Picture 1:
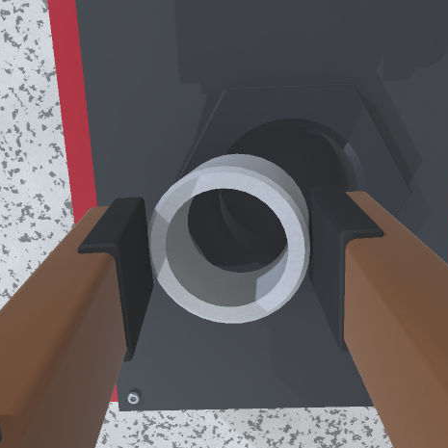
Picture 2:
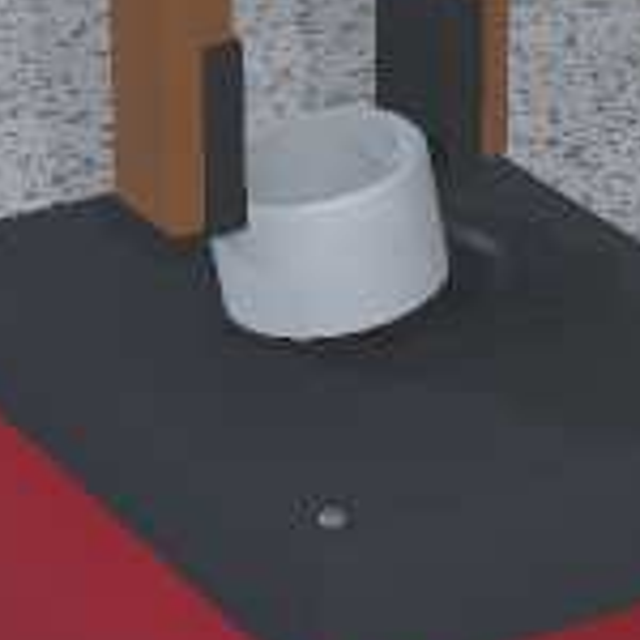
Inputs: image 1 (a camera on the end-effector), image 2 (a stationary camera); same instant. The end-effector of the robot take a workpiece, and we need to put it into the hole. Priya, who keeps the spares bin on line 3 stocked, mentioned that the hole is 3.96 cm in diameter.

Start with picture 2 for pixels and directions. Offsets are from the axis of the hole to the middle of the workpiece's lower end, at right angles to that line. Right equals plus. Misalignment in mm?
-9.4 mm
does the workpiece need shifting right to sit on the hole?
yes
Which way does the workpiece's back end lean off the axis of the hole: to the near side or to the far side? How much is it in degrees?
near side, 3°
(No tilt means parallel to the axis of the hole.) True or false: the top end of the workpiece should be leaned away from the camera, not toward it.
True
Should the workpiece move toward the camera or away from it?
away
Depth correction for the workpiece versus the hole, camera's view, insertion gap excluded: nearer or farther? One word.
farther
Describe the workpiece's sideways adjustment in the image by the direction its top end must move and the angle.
Right, 9°
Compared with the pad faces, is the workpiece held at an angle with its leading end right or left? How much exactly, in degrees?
right, 9°
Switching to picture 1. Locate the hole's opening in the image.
(288, 196)
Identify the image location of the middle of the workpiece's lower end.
(238, 223)
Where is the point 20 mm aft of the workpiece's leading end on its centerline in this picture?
(228, 243)
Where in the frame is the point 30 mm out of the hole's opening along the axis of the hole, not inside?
(306, 226)
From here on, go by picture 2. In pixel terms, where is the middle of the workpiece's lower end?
(336, 281)
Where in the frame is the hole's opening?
(390, 266)
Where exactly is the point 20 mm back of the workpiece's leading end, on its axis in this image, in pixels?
(316, 179)
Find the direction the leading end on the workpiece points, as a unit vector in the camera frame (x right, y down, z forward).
[0.18, 0.89, 0.42]
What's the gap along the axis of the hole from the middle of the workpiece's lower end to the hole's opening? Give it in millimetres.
3.3 mm
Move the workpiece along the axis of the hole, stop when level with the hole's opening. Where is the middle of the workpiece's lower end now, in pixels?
(336, 298)
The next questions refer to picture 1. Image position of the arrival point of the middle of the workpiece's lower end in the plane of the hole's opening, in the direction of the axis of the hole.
(238, 220)
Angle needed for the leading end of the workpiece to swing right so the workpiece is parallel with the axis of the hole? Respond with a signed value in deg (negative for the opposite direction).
-8
